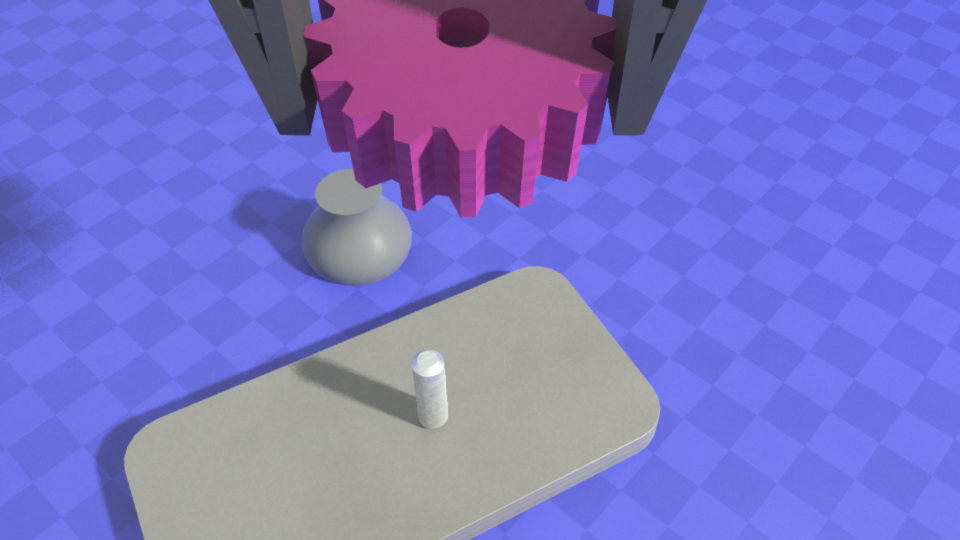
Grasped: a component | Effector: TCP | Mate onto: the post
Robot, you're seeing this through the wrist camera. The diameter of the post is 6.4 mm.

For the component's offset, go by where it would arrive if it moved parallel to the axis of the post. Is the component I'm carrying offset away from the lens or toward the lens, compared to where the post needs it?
It's offset toward the lens.
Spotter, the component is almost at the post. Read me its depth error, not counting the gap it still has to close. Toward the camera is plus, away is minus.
+1.5 mm
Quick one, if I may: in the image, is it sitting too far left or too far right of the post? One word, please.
right
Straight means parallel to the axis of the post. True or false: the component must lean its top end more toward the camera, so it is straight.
False
